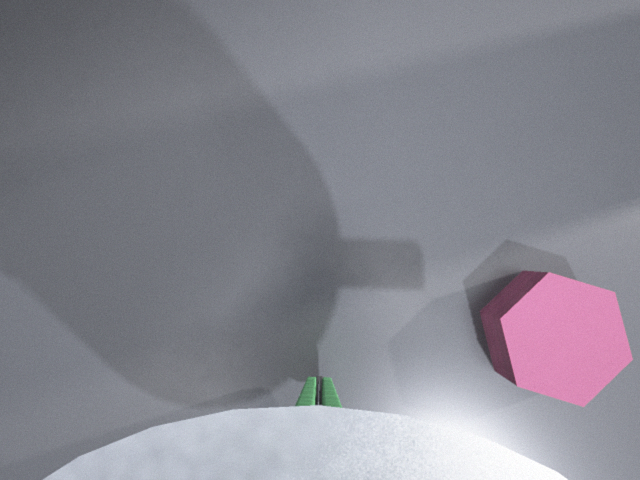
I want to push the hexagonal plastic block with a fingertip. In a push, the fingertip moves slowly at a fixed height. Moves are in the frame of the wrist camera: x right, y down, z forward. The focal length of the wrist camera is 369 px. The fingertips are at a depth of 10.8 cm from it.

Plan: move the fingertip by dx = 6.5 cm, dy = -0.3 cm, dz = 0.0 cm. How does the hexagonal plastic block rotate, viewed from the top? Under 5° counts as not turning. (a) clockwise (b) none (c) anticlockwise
c
